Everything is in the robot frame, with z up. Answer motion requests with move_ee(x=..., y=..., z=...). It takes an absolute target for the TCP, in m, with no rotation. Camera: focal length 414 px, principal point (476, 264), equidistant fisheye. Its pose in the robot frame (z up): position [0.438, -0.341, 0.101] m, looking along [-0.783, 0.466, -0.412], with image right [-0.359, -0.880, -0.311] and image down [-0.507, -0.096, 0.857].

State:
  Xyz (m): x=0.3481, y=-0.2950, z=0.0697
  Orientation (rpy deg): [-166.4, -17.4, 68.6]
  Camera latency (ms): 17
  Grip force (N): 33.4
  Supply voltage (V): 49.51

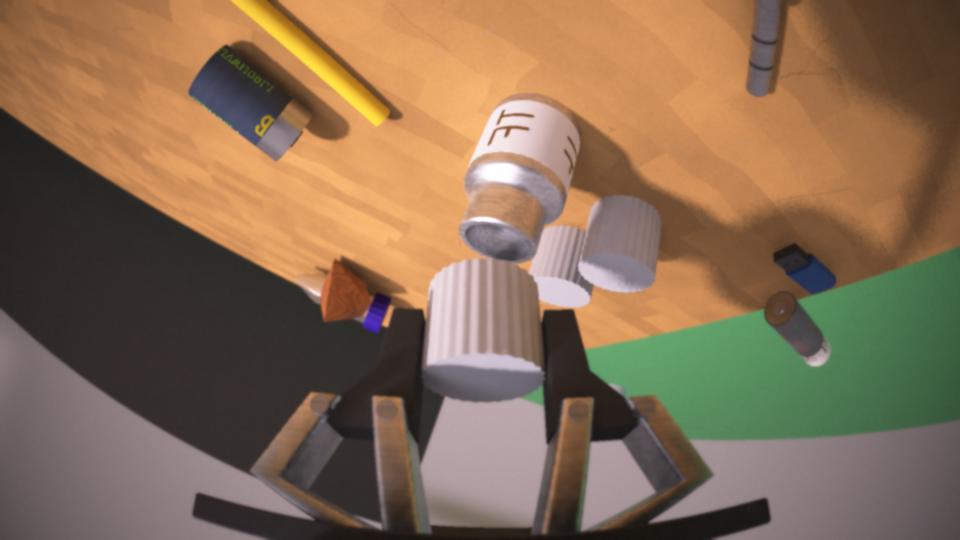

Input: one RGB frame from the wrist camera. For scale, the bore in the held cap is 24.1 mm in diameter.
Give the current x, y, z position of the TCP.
x=0.3481, y=-0.2950, z=0.0697
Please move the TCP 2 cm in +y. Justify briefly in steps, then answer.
Now at x=0.3481, y=-0.2950, z=0.0697
Move by x=0.0000, y=0.0200, z=0.0000
x: 0.3481 + 0.0000 = 0.3481
y: -0.2950 + 0.0200 = -0.2750
z: 0.0697 + 0.0000 = 0.0697
Answer: move_ee(x=0.3481, y=-0.2750, z=0.0697)
